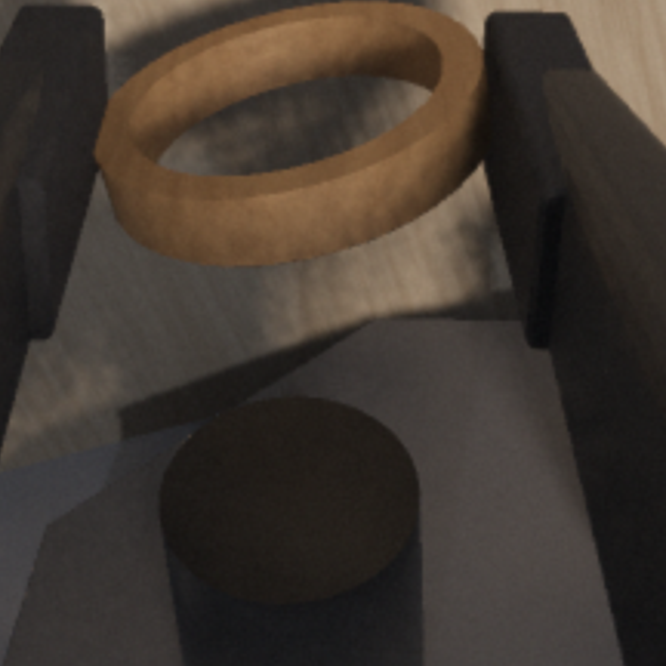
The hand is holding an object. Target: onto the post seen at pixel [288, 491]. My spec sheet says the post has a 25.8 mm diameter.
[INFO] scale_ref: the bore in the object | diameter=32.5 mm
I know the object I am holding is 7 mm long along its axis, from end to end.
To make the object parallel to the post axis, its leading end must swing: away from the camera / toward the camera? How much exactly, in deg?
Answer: away, 5°
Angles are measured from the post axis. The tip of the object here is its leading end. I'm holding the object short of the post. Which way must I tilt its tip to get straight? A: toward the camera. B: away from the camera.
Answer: B
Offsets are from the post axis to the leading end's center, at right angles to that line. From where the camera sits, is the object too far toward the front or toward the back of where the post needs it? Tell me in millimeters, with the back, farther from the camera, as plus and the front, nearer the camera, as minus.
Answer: +22 mm
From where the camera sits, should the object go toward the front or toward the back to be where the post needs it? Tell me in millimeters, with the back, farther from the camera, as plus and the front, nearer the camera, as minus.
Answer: -22 mm
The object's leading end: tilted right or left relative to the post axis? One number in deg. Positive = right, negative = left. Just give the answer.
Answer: 9
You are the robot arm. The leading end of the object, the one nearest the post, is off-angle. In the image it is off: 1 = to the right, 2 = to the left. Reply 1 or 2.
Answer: 1
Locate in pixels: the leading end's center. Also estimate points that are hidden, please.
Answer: [300, 151]
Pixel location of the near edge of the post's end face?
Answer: [295, 603]
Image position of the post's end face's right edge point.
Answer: [418, 480]
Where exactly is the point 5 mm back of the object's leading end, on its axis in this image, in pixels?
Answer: [289, 110]
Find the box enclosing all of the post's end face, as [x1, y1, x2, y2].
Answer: [158, 396, 420, 603]
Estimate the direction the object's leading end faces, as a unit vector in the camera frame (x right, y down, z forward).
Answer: [0.23, 0.89, 0.40]
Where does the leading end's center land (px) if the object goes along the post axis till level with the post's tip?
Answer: [314, 338]
